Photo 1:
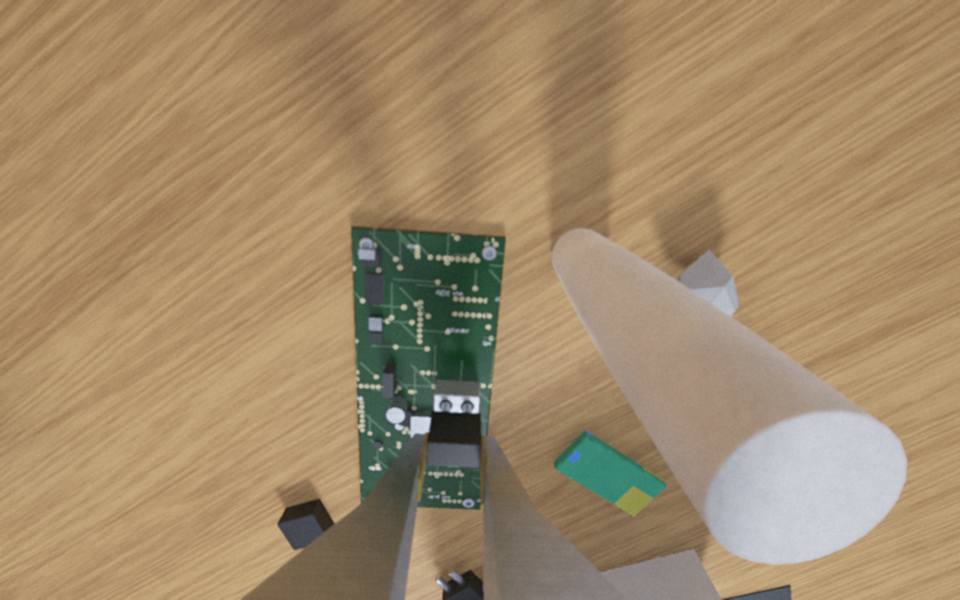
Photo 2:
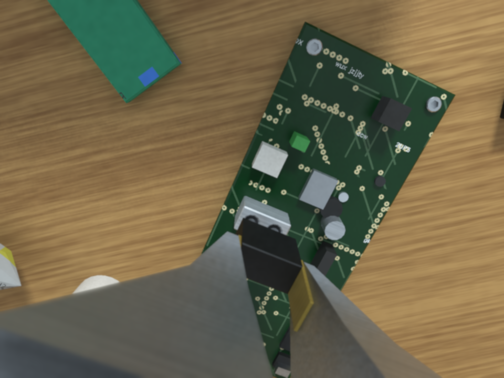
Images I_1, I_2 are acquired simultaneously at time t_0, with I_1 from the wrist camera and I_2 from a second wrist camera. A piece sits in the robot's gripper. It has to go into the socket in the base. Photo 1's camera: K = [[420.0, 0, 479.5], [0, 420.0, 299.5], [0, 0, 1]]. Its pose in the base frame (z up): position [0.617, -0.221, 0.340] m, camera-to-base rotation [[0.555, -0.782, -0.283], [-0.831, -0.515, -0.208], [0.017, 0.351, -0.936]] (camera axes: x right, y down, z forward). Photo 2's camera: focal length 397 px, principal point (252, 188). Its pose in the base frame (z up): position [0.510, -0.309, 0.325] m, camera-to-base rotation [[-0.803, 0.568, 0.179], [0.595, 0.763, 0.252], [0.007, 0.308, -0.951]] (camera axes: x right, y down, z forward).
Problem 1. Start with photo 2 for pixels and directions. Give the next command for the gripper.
It's lined up and straight, so push it straight in.
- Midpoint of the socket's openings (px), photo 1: (456, 406)
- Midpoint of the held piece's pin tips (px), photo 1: (456, 406)
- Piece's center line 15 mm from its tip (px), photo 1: (455, 432)
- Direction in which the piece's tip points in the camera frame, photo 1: [-0.02, -0.34, 0.94]
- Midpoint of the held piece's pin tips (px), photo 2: (262, 227)
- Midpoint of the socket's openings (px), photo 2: (262, 227)
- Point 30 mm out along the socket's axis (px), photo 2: (266, 275)
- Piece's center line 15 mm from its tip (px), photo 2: (263, 249)
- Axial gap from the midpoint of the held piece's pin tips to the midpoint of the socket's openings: 0.2 mm
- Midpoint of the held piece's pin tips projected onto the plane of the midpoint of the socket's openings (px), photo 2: (262, 227)
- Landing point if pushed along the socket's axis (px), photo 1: (456, 405)
